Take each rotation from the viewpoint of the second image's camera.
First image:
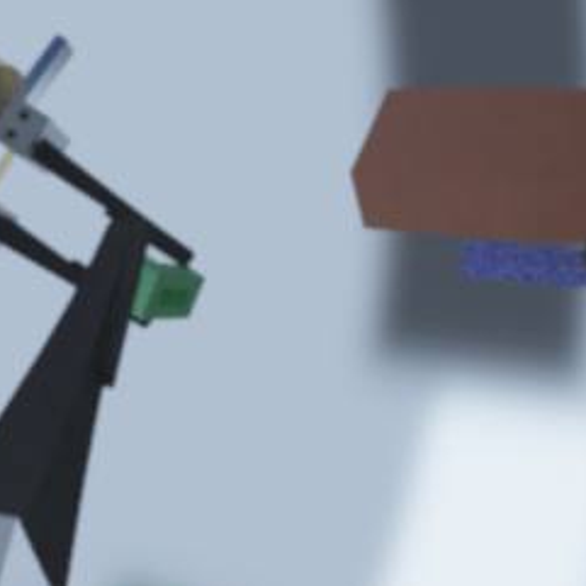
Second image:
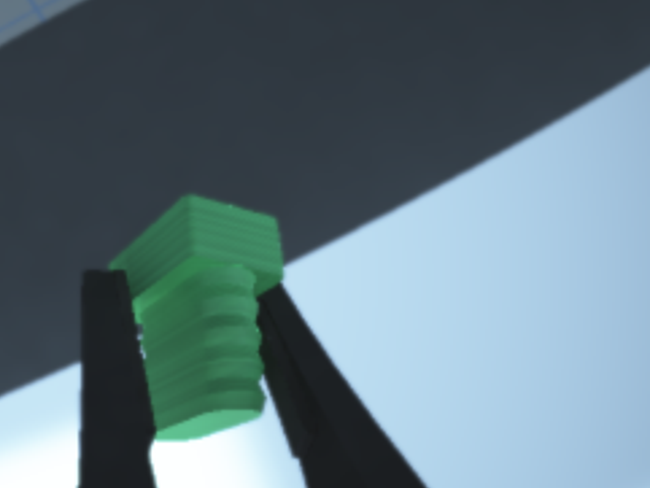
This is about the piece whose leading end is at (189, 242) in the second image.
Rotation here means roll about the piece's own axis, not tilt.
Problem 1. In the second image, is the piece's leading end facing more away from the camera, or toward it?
Away
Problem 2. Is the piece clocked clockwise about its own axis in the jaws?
Yes
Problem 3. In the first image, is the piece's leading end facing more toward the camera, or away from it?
Toward
